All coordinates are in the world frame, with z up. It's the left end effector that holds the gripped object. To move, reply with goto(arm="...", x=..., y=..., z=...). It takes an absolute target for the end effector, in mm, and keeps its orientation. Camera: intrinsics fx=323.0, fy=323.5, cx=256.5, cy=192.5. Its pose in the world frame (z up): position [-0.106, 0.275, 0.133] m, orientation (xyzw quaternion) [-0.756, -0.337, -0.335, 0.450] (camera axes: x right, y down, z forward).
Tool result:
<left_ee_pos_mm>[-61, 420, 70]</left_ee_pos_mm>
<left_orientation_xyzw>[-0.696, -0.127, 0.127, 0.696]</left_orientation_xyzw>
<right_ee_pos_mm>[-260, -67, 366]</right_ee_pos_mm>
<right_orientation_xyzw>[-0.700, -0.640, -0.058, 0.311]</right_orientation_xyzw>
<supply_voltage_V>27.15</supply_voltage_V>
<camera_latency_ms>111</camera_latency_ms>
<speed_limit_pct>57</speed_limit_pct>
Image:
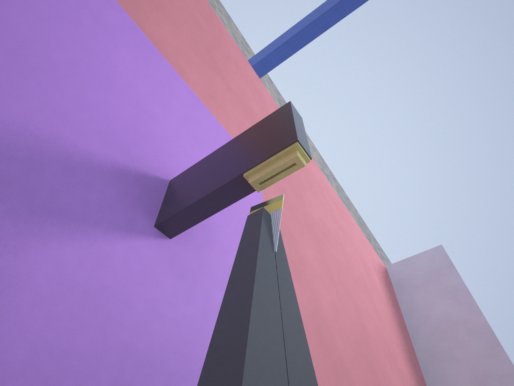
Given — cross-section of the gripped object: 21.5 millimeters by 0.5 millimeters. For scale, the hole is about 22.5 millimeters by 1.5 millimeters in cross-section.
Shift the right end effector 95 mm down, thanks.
goto(arm="right", x=-260, y=-67, z=271)
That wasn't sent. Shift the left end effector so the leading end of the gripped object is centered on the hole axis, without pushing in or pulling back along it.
goto(arm="left", x=-70, y=417, z=83)
